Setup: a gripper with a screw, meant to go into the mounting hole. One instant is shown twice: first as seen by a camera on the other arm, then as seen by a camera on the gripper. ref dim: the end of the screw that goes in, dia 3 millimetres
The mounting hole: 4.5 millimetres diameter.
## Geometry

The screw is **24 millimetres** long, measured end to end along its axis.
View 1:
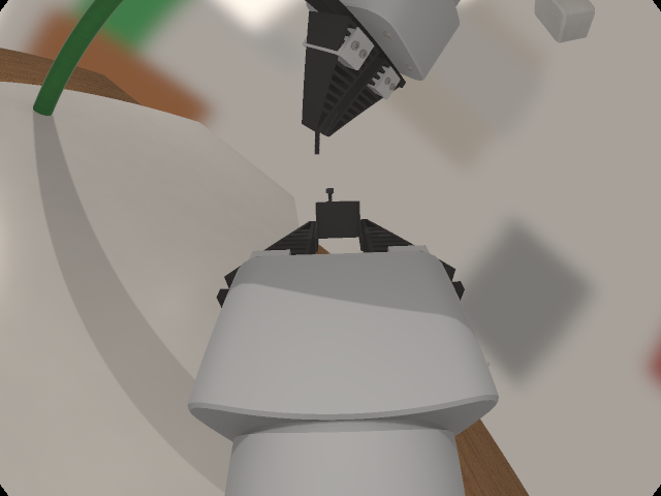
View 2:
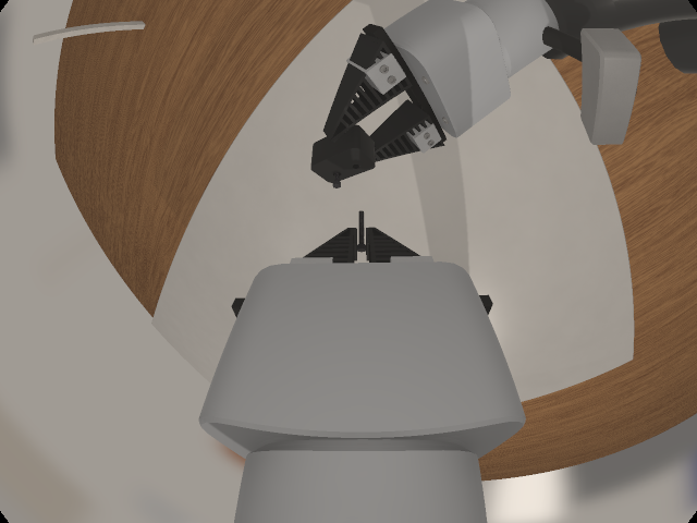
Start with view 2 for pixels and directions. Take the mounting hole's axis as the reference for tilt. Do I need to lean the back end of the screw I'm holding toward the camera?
No.
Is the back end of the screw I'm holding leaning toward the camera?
Yes.
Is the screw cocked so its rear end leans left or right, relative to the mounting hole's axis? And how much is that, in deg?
Left, 1°
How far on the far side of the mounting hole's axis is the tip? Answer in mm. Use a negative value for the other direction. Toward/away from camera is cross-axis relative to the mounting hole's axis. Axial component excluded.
5.4
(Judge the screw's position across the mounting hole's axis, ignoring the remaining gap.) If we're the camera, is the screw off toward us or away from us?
away from us
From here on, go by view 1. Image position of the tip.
(316, 154)
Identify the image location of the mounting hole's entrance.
(329, 202)
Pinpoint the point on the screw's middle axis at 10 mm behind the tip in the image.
(317, 137)
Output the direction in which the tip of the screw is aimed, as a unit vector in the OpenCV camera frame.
[-0.02, 0.99, 0.16]
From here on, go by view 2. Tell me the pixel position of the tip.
(361, 211)
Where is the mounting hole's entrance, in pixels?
(356, 166)
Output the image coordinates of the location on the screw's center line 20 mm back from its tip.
(361, 244)
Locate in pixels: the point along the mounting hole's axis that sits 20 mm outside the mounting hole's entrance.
(356, 195)
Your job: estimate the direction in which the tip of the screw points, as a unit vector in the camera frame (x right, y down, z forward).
[0.02, -0.94, 0.33]
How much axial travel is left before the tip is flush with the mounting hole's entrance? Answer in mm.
27.6 mm
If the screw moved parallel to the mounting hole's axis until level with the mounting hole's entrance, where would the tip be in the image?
(360, 172)
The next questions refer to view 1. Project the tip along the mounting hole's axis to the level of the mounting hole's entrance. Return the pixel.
(318, 203)
